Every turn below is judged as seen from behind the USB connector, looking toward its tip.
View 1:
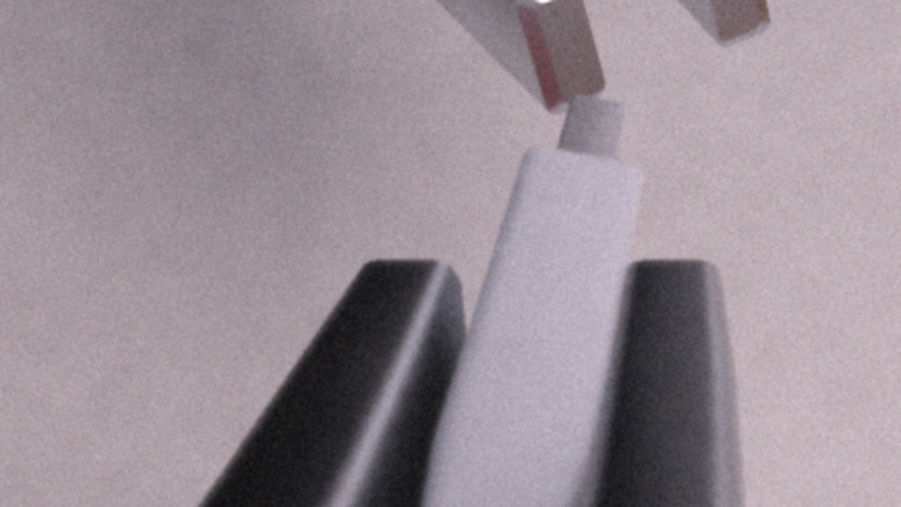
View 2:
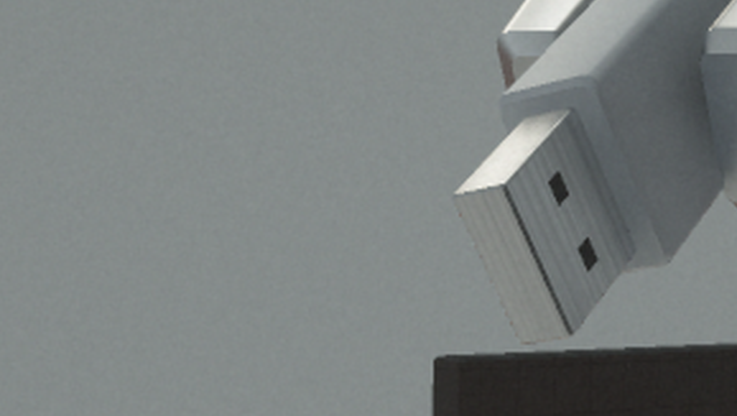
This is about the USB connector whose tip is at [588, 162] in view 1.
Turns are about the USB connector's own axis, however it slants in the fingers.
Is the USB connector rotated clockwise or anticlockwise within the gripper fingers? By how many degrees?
12 deg clockwise
